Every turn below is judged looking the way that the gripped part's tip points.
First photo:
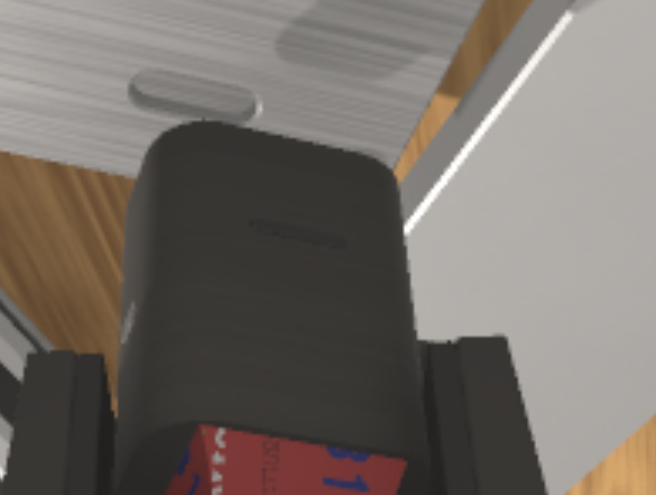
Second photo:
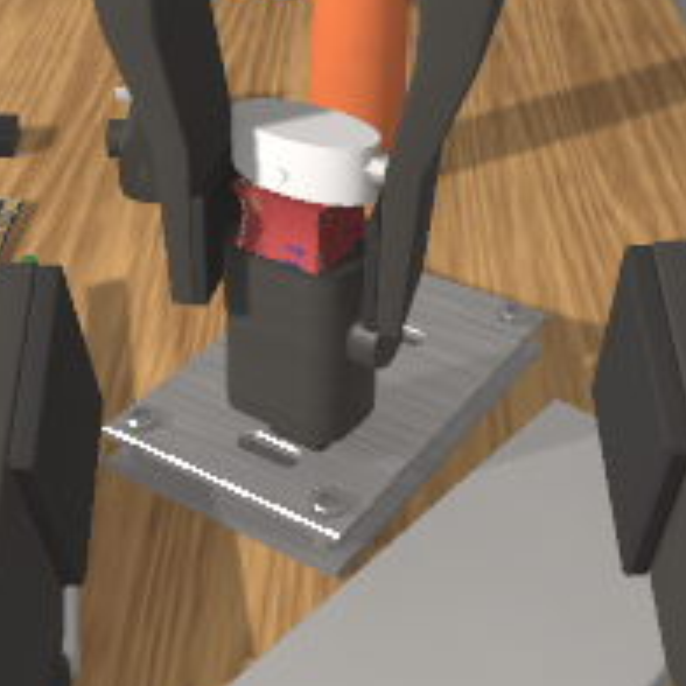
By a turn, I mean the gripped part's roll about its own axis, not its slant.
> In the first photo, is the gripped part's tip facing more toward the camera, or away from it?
Away

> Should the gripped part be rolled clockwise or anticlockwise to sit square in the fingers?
Anticlockwise
